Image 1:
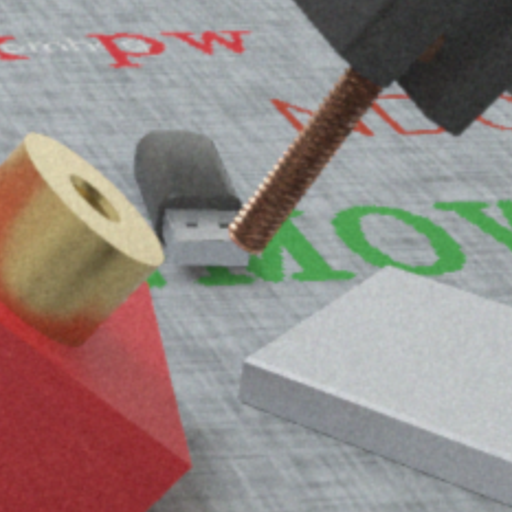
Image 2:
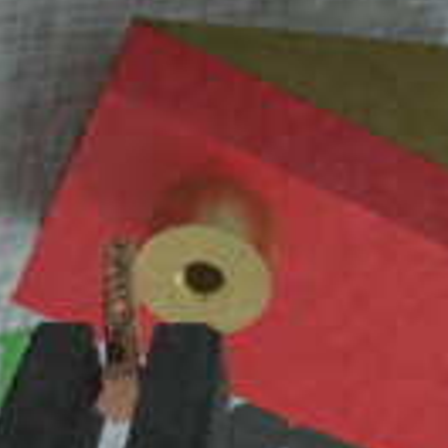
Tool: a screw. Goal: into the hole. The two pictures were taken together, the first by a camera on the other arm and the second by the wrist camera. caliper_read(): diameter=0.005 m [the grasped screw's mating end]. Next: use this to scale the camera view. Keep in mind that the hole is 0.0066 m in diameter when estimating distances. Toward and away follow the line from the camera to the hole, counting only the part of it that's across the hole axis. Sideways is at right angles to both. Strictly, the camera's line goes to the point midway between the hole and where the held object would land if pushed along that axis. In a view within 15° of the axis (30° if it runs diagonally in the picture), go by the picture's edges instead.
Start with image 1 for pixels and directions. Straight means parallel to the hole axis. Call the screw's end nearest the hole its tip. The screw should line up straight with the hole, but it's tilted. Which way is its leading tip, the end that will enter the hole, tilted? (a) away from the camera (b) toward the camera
a
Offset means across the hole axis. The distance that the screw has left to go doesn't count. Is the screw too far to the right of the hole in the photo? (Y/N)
Y
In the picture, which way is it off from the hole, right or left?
right
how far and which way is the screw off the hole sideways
16 mm right
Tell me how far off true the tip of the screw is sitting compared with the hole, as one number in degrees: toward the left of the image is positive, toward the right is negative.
-8°
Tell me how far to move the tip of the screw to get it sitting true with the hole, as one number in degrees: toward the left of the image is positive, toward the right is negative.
8°
